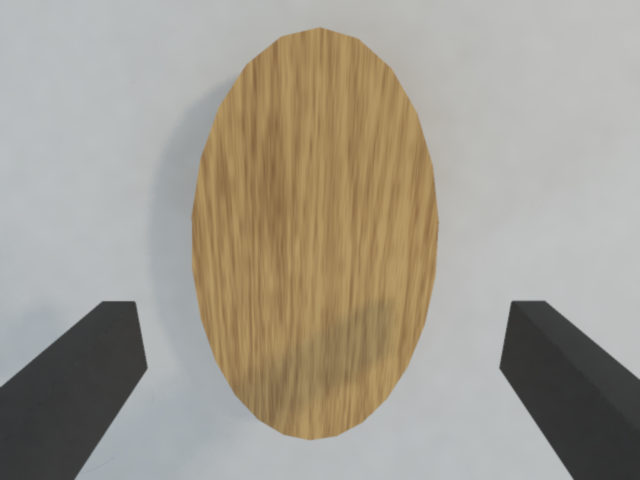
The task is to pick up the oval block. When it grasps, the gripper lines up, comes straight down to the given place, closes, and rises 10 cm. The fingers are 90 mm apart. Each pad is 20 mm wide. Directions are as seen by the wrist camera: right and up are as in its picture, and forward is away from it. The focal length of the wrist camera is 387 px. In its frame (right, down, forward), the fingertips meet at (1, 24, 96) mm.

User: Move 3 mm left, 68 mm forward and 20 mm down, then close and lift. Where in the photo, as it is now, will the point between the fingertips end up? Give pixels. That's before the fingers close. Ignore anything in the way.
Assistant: (315, 344)

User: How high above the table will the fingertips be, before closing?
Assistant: 12 mm

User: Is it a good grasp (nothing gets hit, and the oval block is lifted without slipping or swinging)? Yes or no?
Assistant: Yes

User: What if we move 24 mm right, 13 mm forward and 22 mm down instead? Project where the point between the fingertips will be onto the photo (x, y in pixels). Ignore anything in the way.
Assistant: (406, 403)

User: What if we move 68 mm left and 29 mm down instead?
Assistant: (48, 451)

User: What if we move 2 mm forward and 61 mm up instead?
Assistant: (322, 93)
